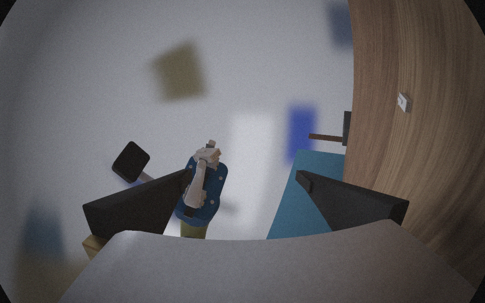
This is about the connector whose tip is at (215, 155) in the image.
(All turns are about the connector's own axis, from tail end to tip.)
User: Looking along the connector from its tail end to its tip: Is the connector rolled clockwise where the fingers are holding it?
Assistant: no
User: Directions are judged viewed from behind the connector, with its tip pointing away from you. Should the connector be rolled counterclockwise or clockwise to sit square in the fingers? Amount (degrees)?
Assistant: clockwise, 16 degrees
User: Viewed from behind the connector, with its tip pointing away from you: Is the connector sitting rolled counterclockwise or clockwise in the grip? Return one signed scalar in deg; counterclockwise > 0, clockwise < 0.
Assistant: 16
